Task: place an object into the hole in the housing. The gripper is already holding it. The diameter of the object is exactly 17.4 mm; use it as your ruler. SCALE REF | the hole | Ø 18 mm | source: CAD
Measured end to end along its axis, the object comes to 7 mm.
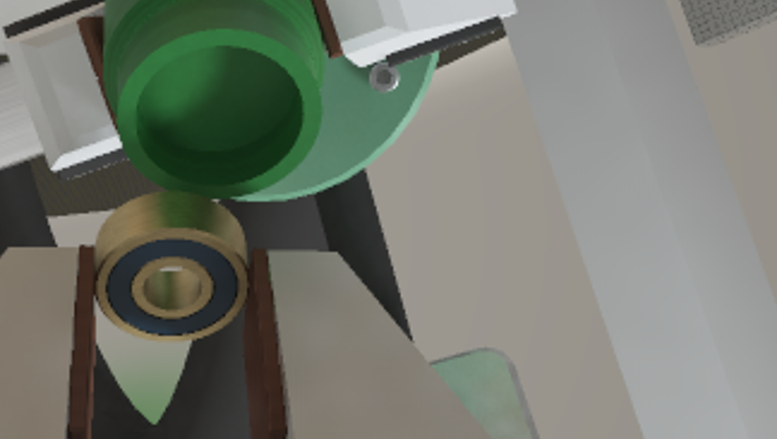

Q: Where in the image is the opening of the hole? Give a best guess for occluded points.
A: (219, 119)
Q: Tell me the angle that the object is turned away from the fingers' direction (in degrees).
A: 1°
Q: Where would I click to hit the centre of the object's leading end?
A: (170, 250)
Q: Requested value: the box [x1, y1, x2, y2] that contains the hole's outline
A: [135, 45, 303, 185]
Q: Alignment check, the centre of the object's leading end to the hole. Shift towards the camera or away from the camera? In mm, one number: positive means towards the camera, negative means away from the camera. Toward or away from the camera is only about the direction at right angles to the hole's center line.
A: +17.0
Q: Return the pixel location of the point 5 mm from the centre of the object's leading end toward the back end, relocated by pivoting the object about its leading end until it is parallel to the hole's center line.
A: (171, 279)
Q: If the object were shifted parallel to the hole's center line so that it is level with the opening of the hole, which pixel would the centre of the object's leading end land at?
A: (170, 245)
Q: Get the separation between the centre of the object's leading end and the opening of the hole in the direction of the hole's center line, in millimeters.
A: 0.8 mm
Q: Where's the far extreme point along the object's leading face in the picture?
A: (175, 304)
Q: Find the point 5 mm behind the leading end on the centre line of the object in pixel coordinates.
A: (171, 279)
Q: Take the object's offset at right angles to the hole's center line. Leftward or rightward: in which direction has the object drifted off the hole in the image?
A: Leftward
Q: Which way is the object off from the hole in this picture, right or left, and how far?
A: Left, 6.6 mm
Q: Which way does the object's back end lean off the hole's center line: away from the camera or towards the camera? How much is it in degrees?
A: 0°
